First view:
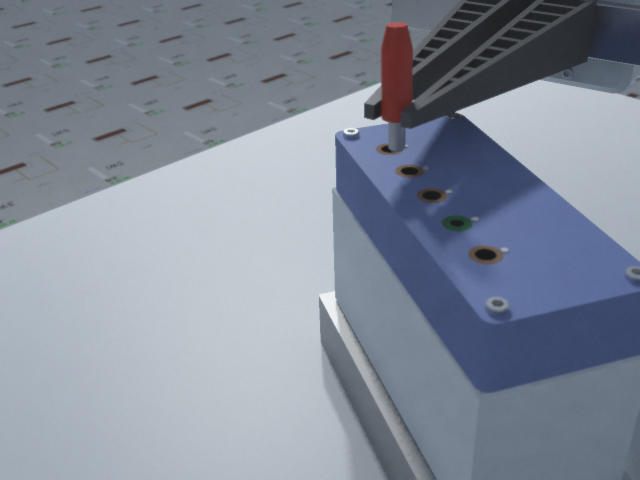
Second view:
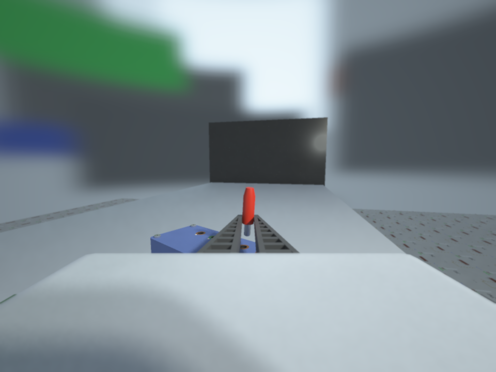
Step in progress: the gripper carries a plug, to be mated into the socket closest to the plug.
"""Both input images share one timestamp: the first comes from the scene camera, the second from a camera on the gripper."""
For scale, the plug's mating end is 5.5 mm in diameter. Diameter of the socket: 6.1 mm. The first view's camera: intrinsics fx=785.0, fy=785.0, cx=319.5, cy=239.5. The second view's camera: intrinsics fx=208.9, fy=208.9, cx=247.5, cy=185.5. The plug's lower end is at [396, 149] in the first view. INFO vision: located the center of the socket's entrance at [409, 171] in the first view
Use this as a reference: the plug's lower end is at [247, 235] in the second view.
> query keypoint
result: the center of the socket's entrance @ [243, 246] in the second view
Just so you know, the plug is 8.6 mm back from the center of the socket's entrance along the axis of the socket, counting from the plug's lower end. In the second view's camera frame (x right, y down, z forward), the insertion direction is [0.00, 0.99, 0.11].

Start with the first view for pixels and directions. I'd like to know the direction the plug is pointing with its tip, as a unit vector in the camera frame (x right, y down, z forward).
[0.05, 0.88, 0.47]
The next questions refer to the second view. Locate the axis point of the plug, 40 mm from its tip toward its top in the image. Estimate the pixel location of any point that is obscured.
[249, 188]
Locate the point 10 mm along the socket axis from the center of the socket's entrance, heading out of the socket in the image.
[243, 235]
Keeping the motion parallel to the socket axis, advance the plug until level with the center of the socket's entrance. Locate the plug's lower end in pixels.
[247, 245]
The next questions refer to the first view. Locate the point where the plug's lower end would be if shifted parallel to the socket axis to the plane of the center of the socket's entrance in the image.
[396, 172]
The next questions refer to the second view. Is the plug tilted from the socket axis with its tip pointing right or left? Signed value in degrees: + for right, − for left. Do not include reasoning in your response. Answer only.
-3
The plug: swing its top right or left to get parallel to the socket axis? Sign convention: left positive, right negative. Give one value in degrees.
3
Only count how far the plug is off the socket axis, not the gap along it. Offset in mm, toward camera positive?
-3 mm
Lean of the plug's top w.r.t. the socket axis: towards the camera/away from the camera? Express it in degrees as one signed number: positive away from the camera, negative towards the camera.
-3
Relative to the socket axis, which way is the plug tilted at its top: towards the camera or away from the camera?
towards
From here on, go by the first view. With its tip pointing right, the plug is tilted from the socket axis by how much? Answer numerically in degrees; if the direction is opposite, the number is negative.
1
